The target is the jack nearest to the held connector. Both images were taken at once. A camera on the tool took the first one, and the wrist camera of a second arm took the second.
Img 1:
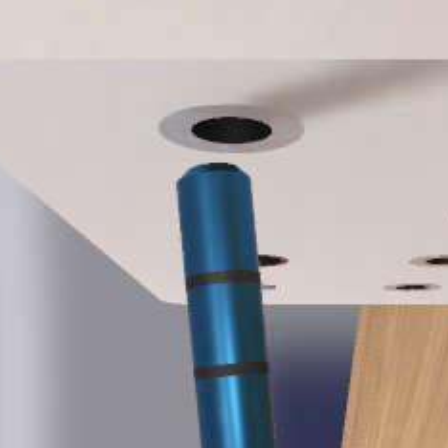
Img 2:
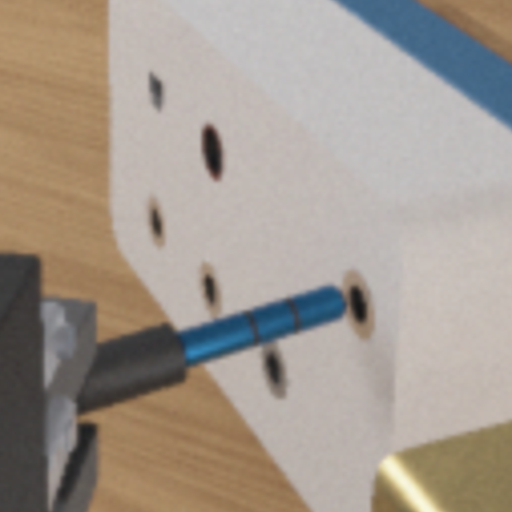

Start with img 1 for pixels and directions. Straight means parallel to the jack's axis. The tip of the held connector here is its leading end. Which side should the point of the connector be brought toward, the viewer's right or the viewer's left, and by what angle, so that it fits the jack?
The viewer's right, 5.4°

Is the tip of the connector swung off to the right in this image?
No.

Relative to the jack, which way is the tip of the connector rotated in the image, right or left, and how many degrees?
Left, 5.4 degrees

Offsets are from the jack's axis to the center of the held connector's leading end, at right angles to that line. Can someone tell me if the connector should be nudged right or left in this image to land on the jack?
It should be nudged right.

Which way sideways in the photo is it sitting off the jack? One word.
left
